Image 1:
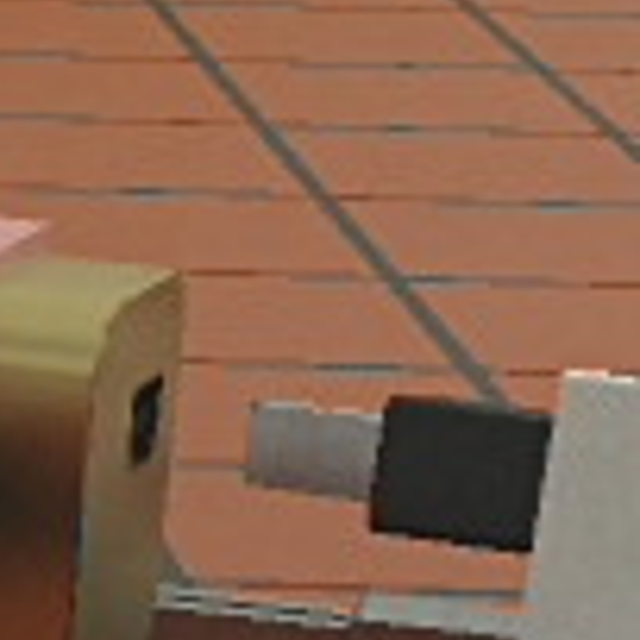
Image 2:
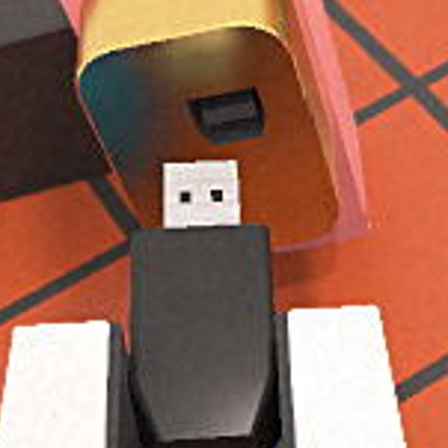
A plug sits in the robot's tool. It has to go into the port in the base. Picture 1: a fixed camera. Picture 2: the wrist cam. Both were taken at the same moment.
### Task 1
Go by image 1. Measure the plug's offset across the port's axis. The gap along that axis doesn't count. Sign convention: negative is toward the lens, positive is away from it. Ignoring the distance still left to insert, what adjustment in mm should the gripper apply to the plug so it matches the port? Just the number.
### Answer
3

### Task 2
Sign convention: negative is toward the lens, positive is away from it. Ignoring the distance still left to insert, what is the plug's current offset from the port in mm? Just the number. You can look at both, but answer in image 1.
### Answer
-3
